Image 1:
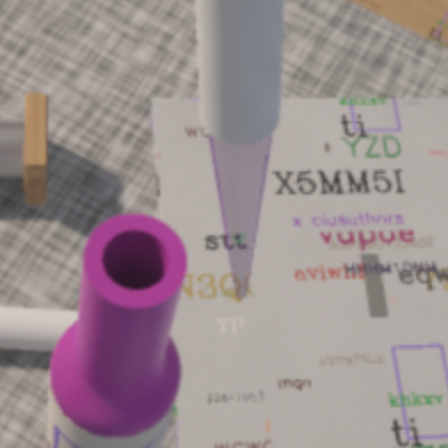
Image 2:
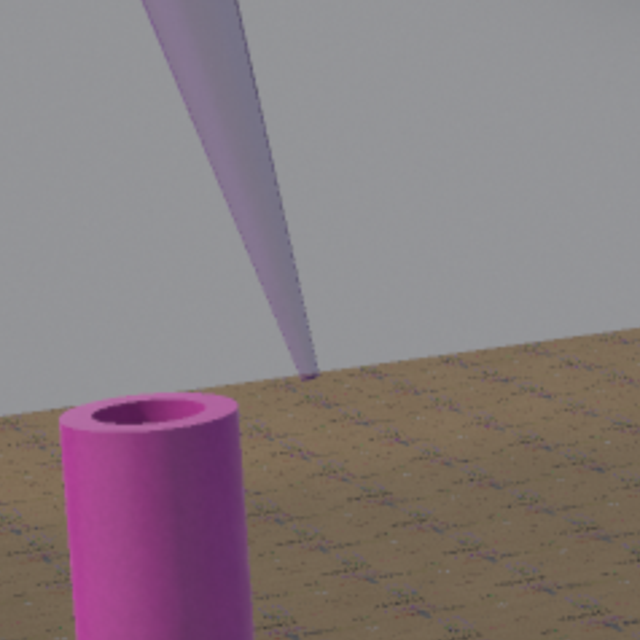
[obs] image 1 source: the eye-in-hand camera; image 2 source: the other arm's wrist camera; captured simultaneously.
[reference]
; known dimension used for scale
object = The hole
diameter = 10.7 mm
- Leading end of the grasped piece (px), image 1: (241, 294)
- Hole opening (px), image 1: (135, 259)
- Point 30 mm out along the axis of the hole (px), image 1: (152, 165)
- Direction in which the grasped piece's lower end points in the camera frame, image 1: [0.01, 0.63, 0.78]
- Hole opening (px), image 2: (148, 411)
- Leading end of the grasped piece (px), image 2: (310, 377)
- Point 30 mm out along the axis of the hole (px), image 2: (124, 90)
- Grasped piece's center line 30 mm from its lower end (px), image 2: (217, 82)
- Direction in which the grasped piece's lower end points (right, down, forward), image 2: [0.30, 0.95, 0.11]
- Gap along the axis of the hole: 0.4 mm
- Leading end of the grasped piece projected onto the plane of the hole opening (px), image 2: (310, 381)
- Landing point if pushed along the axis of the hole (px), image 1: (240, 295)
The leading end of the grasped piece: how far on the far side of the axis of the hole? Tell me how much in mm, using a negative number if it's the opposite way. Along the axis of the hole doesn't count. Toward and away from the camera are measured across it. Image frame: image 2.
8.5
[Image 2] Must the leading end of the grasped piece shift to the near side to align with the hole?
Yes
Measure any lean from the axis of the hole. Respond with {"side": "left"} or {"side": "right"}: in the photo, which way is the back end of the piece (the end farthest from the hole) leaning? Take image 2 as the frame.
{"side": "left"}
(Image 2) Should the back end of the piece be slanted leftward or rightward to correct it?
It should be slanted rightward.
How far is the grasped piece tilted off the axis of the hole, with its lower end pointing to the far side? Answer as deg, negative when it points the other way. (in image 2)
-1
